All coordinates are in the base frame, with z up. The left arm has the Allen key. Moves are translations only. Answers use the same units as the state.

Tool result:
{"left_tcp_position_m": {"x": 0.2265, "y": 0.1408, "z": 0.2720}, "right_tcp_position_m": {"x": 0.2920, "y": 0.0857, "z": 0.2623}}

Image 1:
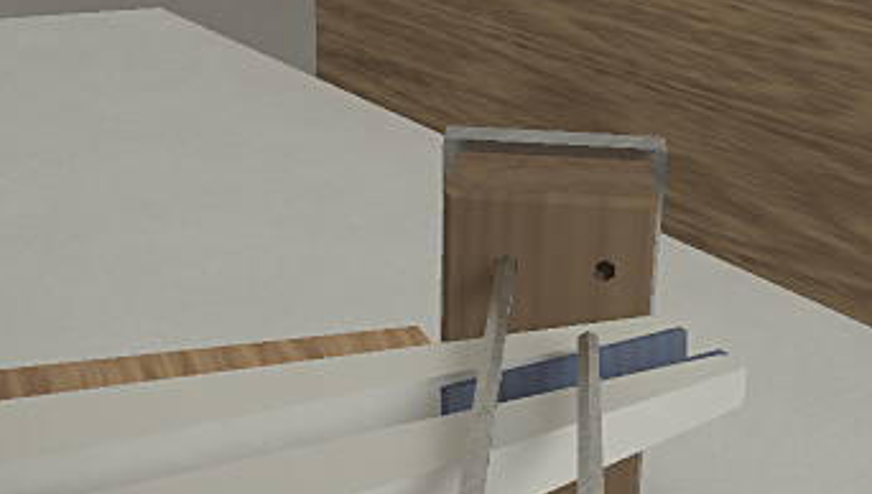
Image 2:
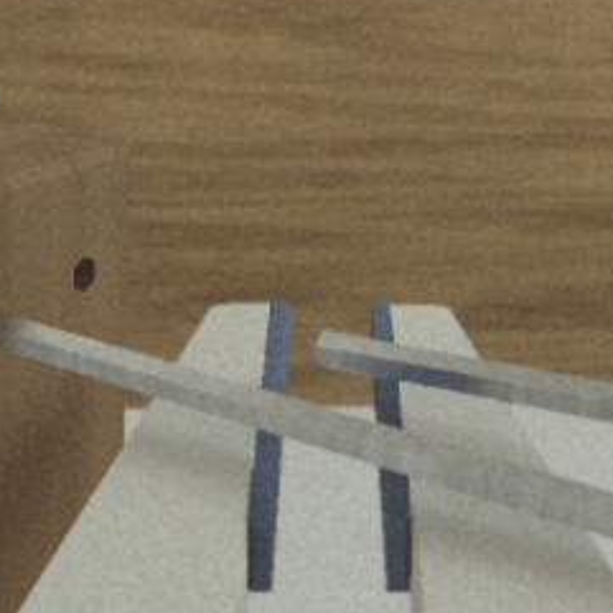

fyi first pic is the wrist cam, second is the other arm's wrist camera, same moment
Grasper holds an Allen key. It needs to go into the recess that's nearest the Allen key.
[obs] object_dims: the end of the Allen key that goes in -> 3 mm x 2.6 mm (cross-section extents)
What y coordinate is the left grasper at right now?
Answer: 0.1408 m
